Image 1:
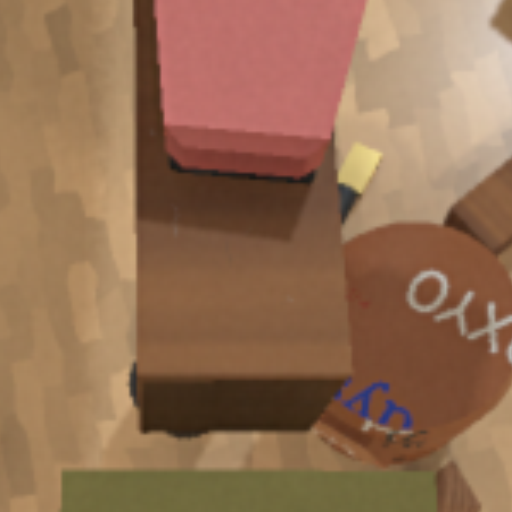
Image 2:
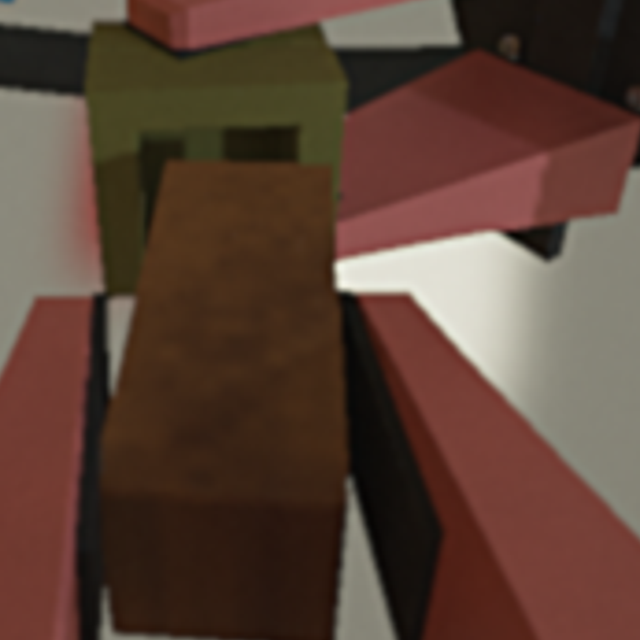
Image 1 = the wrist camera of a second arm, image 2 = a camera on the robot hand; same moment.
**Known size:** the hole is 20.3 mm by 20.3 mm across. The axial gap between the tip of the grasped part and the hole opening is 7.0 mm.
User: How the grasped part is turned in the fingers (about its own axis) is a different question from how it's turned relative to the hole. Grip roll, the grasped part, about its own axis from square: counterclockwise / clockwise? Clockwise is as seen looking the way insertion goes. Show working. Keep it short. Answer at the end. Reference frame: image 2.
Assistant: Across its tip, its midline runs from [174, 224] to [324, 229]
Square in the fingers, that would run from [174, 220] to [324, 233]
So it's rolled about 3° counterclockwise
So: counterclockwise
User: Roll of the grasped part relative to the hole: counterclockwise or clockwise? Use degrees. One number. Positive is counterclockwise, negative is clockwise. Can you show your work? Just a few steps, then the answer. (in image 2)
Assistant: Across its tip, its midline runs from [174, 224] to [324, 229]
Matched to the hole, that would run from [174, 223] to [324, 230]
So it's rolled about 1° counterclockwise
So: 1
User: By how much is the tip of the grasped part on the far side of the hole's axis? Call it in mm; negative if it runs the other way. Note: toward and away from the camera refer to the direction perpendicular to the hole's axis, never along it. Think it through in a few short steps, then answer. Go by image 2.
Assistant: Image 2: tip at [248, 226], hole at [217, 197]
Image 1: tip at [234, 409], hole at [232, 477]
Let g be the gap along the axis, d the offset away from image 2's camera, and s the offset to the right in image 2
s ≈ 3.4 mm
In image 2 it looks 4.3 mm out along the axis: 0.55 g + 0.83 d - 0.02 s = 4.3
In image 1 it looks 7.1 mm out along the axis: 1.0 g + 0.01 d + 0.04 s = 7.1
Solving: g = 7.0 mm, d = 0.7 mm
So: 0.7
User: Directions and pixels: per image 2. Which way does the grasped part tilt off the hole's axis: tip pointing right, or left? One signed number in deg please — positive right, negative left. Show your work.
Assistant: Tip at [248, 226]
30 mm back along its center line: [234, 404]
If it were straight, that would be at [282, 400]
The difference has a component of 48.0 px left
At about 10.03 px/mm, that's 48.0 / 10.03 = 4.8 mm
Its rear end leans asin(4.8 / 30) = 9° that way, so its tip points right
So: 9
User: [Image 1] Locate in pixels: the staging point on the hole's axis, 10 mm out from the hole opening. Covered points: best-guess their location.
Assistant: [232, 385]
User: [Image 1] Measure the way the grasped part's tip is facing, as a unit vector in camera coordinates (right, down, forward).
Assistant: [0.02, 0.97, -0.25]
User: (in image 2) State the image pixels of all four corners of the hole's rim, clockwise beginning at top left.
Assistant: [138, 134], [295, 127], [290, 254], [145, 261]
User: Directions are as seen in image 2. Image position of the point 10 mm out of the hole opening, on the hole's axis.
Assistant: [224, 241]
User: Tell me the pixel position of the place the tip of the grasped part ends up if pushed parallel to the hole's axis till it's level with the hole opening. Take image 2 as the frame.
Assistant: [243, 196]
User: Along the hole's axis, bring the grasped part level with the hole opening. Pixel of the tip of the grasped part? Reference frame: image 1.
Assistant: [234, 476]
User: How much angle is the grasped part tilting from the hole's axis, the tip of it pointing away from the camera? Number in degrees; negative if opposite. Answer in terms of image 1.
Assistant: -9
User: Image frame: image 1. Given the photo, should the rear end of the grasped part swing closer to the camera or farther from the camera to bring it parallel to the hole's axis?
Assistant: closer
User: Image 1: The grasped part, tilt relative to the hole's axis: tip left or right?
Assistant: right
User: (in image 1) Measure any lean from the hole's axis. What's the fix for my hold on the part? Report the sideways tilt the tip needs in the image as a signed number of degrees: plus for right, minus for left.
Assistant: -2°
